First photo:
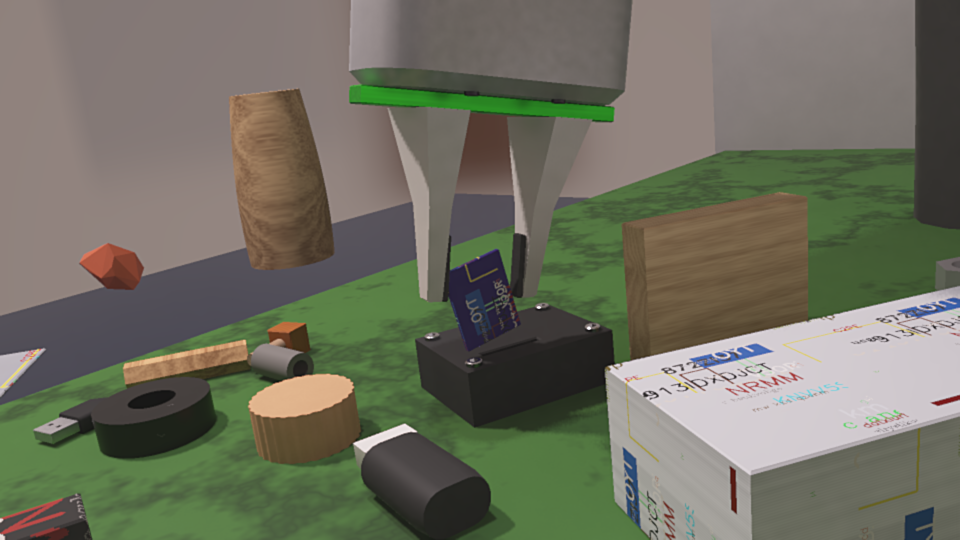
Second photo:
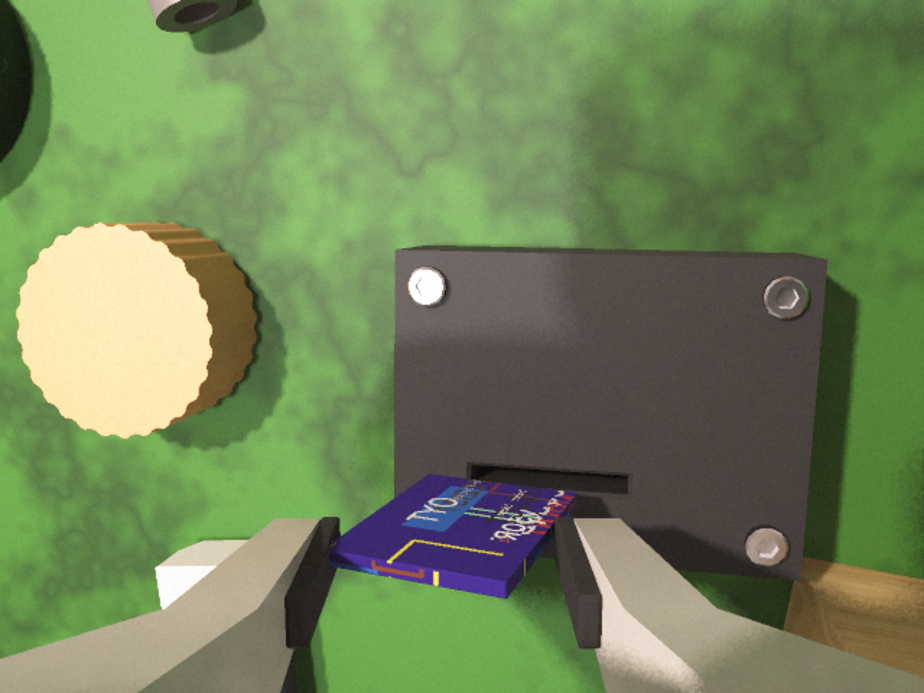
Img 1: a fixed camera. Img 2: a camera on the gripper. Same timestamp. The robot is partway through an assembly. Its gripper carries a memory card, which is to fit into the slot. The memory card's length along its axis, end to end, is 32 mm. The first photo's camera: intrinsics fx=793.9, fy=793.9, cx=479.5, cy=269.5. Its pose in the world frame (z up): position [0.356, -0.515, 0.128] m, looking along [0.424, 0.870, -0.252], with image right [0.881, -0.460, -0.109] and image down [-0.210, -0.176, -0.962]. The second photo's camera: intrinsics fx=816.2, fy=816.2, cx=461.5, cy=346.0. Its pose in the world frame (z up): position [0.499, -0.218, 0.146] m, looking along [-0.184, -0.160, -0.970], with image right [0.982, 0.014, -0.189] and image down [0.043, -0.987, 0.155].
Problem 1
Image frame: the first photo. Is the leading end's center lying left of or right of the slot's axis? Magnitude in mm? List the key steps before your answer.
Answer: Leading end at (494, 337), slot at (510, 346)
Gap along the axis ≈ 5.3 mm
Pushed straight in, it lands at (495, 350)
Its miss has a component of 15.6 px left
Scale that way ≈ 2.61 px/mm
Offset = 15.6 / 2.61 = 6.0 mm
So: 6.0 mm left
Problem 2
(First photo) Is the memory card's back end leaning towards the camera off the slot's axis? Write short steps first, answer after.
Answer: If it were straight, the memory card would be seen about 70° from end-on
It's seen about 65° from end-on
Its back end leans 70 - 65 = 5° towards the camera, so its leading end points away from the camera
So: yes
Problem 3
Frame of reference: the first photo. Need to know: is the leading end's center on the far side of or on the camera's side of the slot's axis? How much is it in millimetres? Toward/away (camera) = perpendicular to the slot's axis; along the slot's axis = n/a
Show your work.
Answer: The first photo: leading end at (494, 337), slot at (510, 346)
The second photo: leading end at (500, 489), slot at (547, 480)
Let g be the gap along the axis, d the offset away from the first photo's camera, and s the offset to the right in the first photo
s ≈ -6.0 mm
In the first photo it looks 3.9 mm out along the axis: 0.94 g + 0.35 d = 3.9
In the second photo it looks 3.3 mm out along the axis: 0.32 g - 0.92 d + 0.23 s = 3.3
Solving: g = 5.4 mm, d = -3.2 mm
So: 3.2 mm to the camera's side
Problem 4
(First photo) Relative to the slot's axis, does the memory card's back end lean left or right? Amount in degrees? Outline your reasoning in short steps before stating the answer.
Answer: Leading end at (494, 337)
30 mm back along its center line: (471, 266)
If it were straight, that would be at (485, 261)
The difference has a component of 14.0 px left
At about 2.71 px/mm, that's 14.0 / 2.71 = 5.2 mm
Its back end leans asin(5.2 / 30) = 10° that way, so its leading end points right
So: 10° left
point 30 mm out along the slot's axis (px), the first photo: (502, 271)
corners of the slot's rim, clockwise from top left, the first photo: (480, 353), (536, 337), (540, 339), (483, 355)
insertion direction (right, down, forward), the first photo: [0.11, 0.96, 0.25]
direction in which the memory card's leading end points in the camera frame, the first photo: [0.28, 0.90, 0.34]
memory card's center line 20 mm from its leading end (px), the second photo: (449, 536)
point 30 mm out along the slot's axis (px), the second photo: (526, 557)
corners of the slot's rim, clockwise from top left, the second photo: (470, 465), (628, 477), (627, 496), (470, 484)
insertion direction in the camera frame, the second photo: [0.19, -0.15, 0.97]
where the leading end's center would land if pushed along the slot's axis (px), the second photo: (505, 478)
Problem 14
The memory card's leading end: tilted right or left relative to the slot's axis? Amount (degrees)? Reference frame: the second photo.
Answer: 11° right
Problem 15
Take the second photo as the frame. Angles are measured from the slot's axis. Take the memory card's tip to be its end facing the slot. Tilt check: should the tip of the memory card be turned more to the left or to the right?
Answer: left
